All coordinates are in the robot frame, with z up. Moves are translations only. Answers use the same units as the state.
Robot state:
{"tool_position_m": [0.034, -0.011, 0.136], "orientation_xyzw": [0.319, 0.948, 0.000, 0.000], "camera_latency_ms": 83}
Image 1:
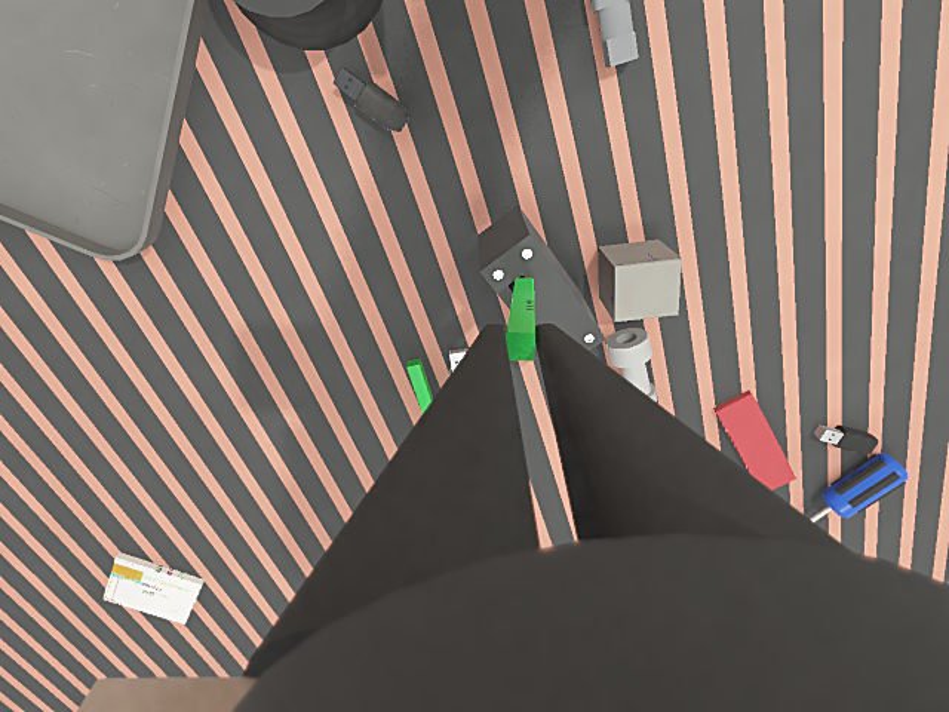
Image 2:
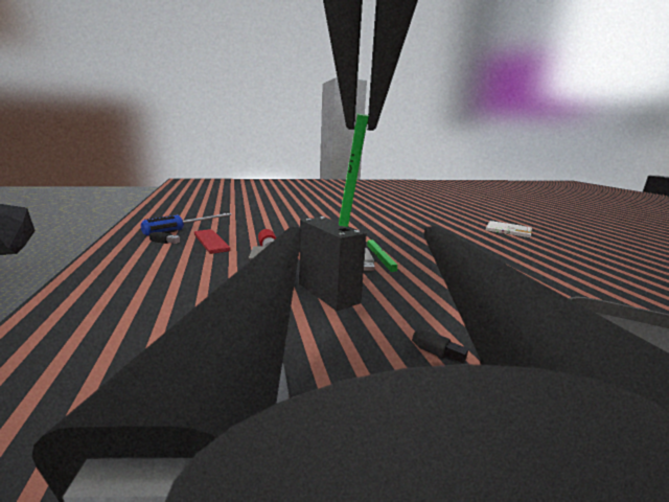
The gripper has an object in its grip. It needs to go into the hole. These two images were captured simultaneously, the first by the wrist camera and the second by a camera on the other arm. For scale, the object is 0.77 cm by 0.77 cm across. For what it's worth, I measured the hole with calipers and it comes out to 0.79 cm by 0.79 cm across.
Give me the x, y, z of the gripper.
[0.034, -0.011, 0.136]

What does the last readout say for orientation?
[0.319, 0.948, 0.000, 0.000]
